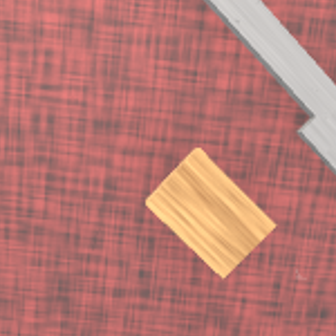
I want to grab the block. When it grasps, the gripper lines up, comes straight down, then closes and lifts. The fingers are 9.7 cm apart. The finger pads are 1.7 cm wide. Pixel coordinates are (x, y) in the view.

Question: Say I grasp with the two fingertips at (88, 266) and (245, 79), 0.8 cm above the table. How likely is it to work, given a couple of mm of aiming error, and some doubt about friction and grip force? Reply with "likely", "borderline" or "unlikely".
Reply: likely
